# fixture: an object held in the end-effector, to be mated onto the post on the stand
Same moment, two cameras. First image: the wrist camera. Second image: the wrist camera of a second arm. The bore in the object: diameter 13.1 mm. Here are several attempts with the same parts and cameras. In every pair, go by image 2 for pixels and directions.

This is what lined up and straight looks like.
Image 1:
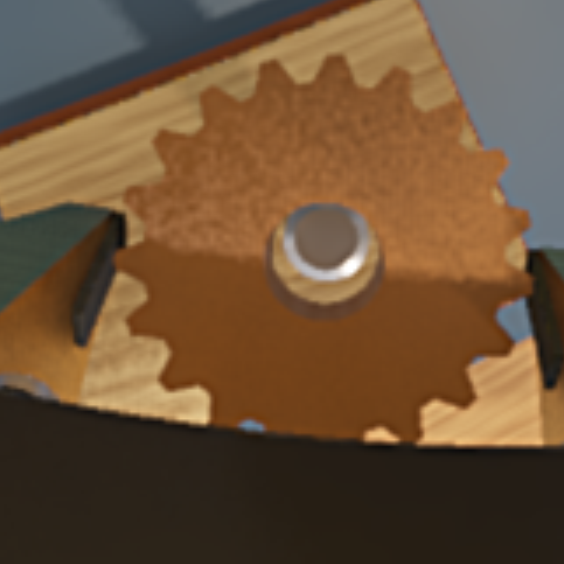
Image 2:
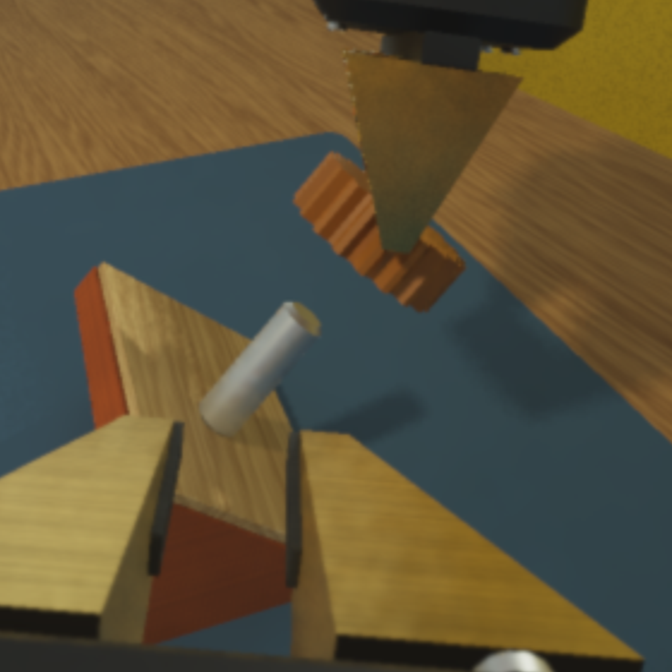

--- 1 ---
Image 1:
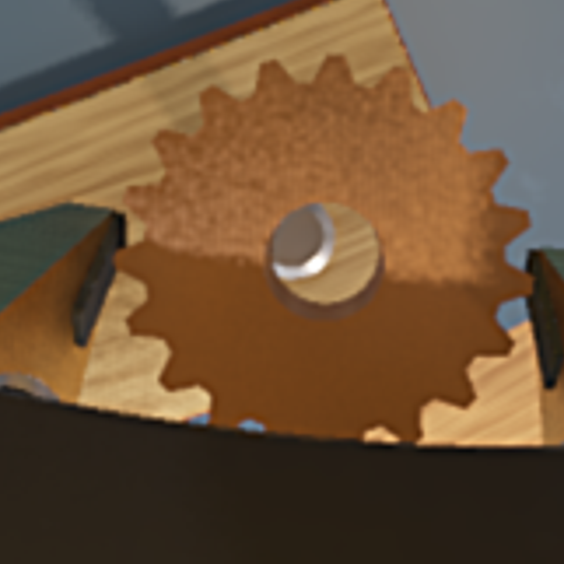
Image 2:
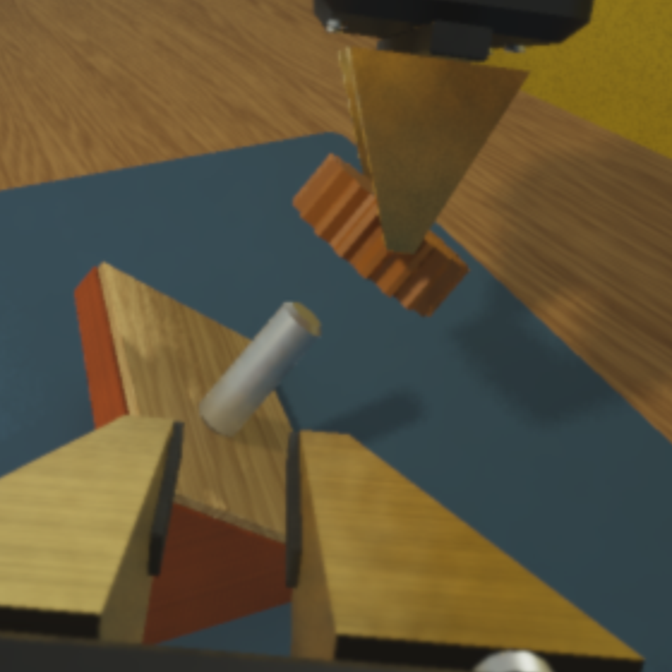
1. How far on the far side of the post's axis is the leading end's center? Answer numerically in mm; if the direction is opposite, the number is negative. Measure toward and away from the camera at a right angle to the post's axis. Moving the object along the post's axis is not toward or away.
-4.3
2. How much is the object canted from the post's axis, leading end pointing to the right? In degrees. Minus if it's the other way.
+1
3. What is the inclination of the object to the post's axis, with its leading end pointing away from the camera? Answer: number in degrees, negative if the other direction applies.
-2
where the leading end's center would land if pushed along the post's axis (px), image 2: [306, 319]
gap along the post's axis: 22.3 mm

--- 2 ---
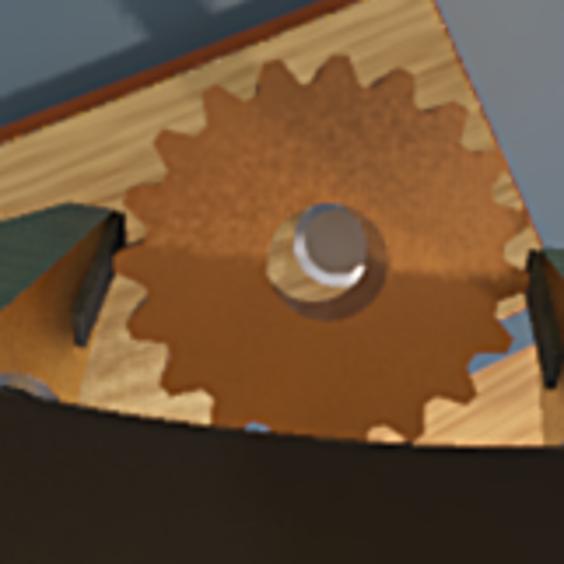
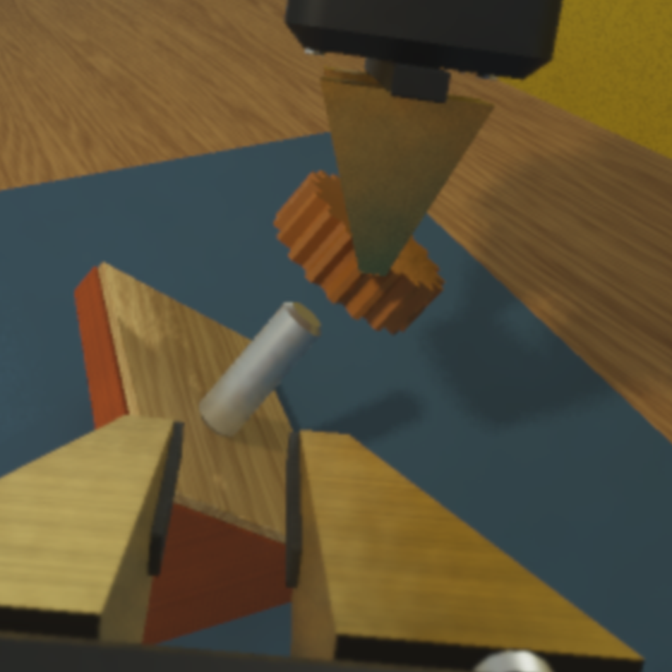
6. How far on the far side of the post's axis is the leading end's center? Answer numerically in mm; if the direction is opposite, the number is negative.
+3.1
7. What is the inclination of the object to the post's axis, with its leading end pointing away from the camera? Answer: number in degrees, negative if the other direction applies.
+7
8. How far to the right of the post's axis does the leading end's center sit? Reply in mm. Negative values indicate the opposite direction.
-0.8
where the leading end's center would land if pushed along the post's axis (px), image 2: [306, 310]
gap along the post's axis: 14.6 mm

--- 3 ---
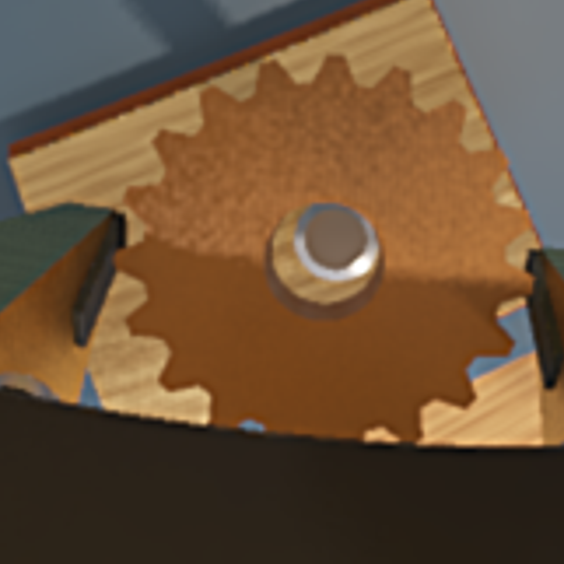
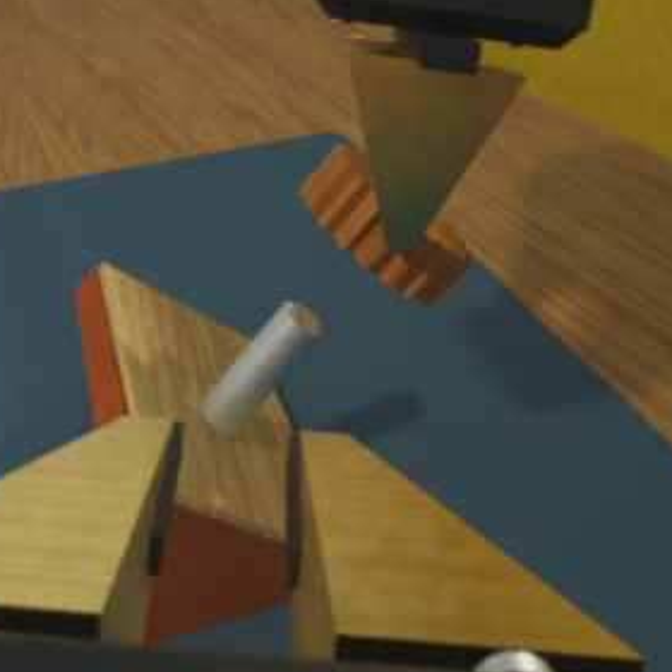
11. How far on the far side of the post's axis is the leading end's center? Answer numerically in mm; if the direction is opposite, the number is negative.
+0.1
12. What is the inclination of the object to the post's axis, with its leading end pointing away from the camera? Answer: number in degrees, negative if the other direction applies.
+3
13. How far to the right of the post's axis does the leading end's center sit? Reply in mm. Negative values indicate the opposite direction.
+0.1
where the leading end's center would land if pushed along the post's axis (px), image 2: [306, 314]
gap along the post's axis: 25.1 mm

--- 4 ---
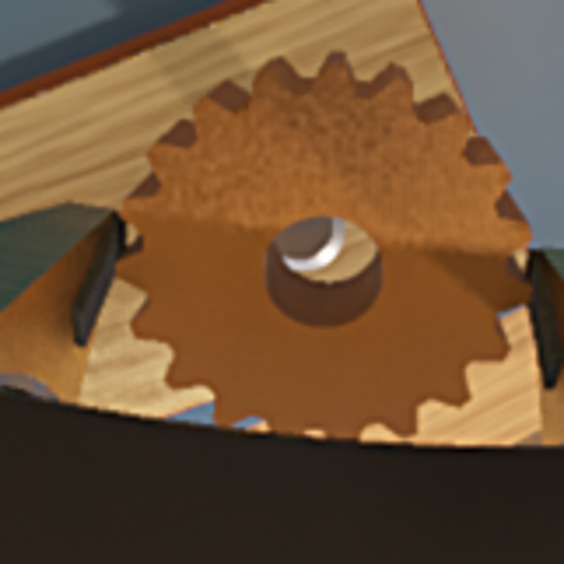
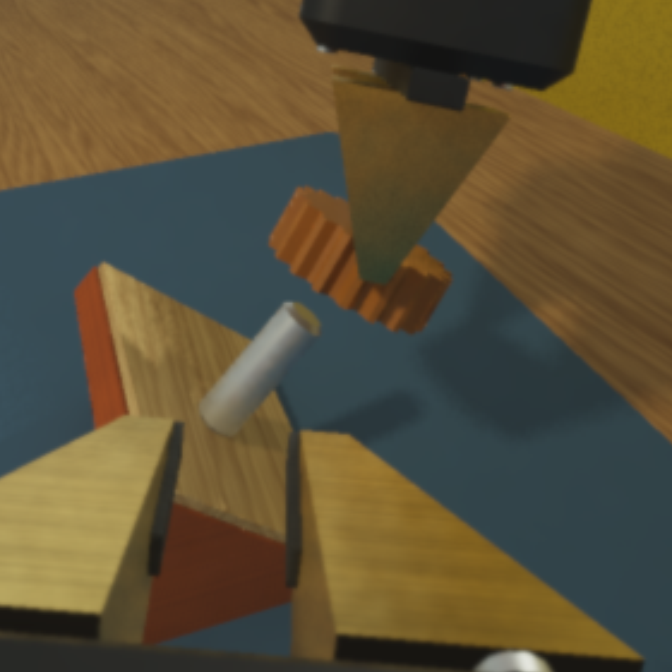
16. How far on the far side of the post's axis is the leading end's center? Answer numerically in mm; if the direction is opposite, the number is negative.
-3.6
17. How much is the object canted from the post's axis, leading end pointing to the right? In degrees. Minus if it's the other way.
+10
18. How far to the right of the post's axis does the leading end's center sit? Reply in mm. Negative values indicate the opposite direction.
+2.2
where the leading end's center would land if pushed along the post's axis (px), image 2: [310, 322]
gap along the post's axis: 14.3 mm
